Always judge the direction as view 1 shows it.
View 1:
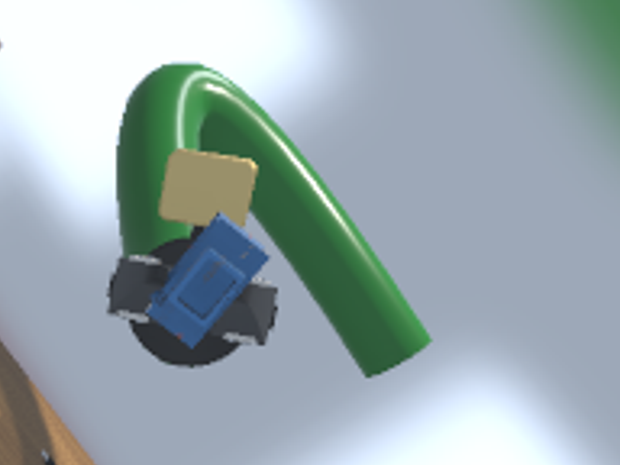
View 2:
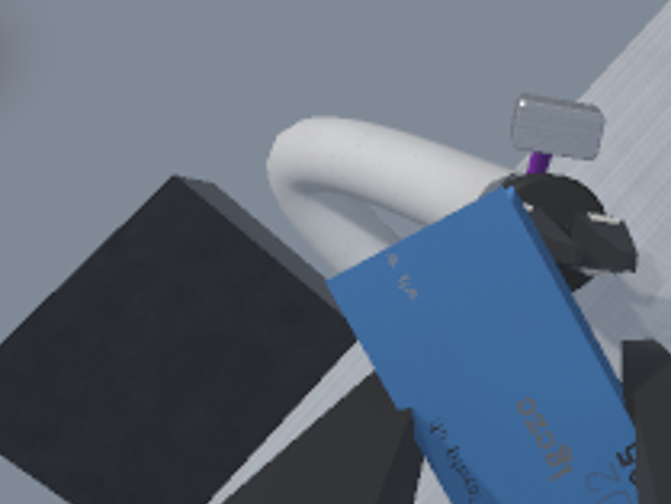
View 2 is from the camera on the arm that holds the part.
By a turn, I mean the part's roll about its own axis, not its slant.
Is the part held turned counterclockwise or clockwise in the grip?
Clockwise
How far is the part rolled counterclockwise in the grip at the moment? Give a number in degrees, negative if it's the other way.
-27.2
